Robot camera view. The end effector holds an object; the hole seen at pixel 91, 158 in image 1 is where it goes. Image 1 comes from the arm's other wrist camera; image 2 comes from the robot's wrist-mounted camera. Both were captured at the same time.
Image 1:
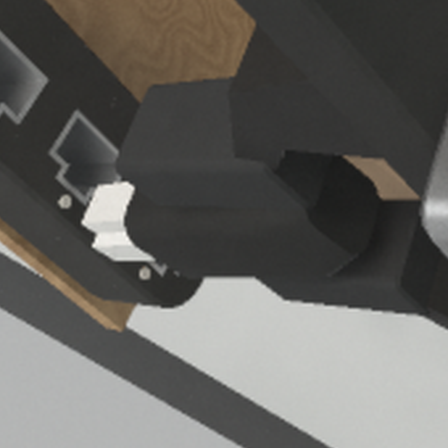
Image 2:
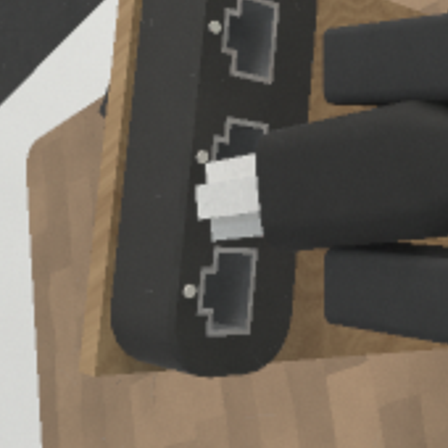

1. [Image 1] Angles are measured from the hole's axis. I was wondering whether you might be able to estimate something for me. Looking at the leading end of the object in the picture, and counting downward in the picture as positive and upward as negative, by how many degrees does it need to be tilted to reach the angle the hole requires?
-5°

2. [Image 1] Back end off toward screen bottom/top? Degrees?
Toward screen top, 5°

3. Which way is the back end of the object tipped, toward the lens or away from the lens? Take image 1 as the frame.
Toward the lens

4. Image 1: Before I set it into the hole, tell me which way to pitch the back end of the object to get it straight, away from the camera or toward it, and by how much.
Away from the camera by 6°

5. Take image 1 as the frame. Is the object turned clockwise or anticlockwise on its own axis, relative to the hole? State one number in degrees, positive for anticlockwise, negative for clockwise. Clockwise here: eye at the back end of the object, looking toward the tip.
7

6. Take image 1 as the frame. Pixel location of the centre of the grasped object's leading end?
(117, 222)

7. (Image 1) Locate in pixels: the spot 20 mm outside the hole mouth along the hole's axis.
(178, 156)

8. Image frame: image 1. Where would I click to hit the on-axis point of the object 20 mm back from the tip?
(197, 215)

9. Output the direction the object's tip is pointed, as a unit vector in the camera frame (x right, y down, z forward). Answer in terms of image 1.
[-0.67, 0.10, 0.73]

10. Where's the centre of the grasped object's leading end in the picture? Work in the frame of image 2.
(224, 201)

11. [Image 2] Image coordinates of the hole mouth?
(243, 162)

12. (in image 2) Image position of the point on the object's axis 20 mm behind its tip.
(318, 186)

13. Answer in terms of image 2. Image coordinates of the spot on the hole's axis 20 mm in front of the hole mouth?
(331, 163)

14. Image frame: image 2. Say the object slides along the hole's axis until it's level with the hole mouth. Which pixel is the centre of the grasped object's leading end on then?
(202, 199)

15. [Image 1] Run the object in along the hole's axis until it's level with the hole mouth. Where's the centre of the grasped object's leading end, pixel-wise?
(94, 221)
